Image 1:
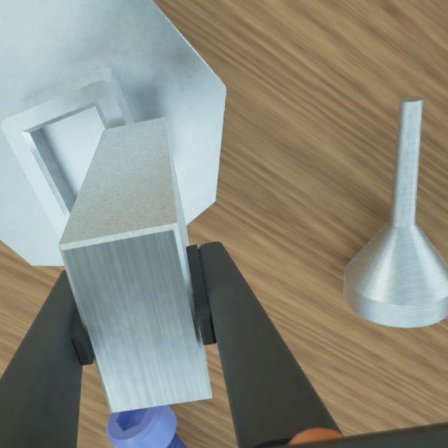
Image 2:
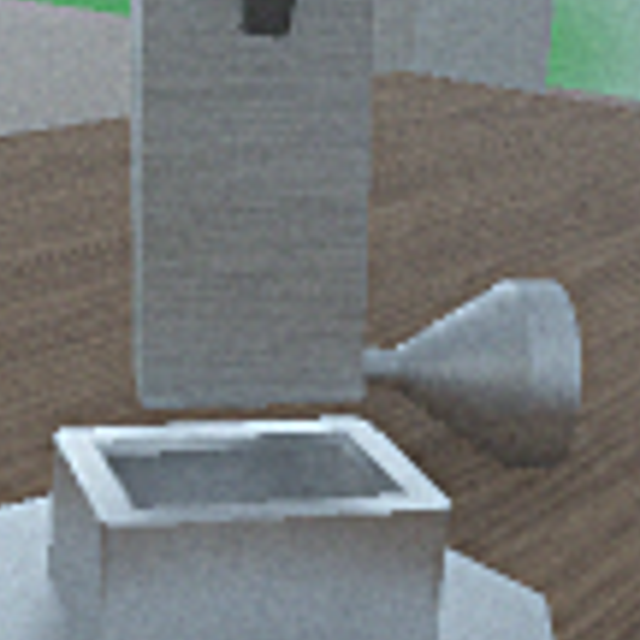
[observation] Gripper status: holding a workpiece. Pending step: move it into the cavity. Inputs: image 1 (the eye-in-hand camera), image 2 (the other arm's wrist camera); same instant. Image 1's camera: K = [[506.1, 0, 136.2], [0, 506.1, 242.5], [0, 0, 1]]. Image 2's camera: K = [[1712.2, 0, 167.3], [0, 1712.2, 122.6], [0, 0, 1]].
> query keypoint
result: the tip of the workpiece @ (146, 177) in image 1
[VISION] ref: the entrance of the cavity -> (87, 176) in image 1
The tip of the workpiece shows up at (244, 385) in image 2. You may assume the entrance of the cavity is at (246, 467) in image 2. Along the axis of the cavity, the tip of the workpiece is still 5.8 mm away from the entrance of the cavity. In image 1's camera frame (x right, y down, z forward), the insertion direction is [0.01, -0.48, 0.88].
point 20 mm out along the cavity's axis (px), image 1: (80, 203)
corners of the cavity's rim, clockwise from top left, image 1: (28, 134), (94, 107), (141, 215), (80, 236)
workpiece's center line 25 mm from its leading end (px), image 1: (145, 208)
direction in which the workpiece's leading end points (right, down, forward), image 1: [0.03, -0.43, 0.90]
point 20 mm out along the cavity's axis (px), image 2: (256, 332)
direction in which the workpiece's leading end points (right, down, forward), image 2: [0.00, 0.98, 0.20]
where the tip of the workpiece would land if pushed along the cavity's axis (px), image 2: (242, 421)
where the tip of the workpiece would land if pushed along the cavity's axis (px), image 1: (146, 170)

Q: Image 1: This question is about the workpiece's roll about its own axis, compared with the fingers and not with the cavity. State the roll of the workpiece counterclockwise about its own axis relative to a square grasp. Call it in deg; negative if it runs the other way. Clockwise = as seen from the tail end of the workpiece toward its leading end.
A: 0

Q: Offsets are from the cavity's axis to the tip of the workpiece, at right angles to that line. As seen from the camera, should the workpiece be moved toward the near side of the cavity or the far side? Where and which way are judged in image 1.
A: far

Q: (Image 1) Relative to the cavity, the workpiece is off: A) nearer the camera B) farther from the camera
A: A

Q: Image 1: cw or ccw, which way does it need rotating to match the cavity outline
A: ccw

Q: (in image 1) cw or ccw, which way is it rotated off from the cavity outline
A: cw

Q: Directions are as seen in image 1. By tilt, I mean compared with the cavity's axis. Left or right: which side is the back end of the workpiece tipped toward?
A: Left

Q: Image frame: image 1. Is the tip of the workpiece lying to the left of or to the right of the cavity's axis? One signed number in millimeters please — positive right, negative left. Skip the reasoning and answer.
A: 17.7

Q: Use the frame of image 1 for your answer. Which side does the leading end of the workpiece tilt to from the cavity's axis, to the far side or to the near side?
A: far side

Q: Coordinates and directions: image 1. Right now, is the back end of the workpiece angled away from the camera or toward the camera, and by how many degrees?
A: Toward the camera, 3 degrees
